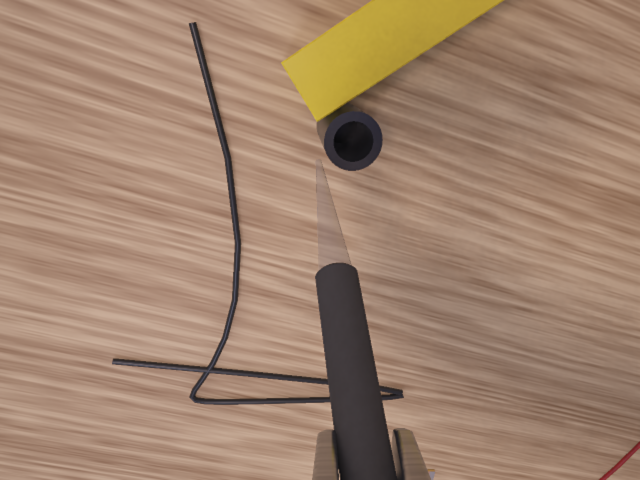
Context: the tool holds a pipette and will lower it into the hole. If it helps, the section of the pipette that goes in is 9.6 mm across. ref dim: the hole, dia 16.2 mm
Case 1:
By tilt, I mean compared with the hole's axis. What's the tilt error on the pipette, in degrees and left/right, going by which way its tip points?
3° left
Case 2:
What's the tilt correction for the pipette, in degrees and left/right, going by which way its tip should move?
3° right
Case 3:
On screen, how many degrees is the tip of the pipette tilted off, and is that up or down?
32°, up
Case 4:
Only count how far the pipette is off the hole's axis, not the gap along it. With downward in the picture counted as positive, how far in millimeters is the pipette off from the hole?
+1 mm
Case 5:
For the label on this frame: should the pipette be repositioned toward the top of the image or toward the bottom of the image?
Top
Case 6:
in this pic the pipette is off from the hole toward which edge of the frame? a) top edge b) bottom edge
b
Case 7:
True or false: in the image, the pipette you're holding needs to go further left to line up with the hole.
False
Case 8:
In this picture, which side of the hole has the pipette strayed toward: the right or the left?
It has strayed toward the left.
